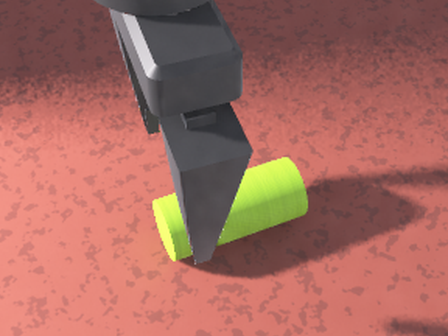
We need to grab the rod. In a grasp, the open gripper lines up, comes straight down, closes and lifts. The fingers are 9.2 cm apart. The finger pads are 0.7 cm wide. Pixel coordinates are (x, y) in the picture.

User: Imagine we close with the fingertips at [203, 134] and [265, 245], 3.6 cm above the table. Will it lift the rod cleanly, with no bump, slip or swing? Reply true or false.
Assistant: false
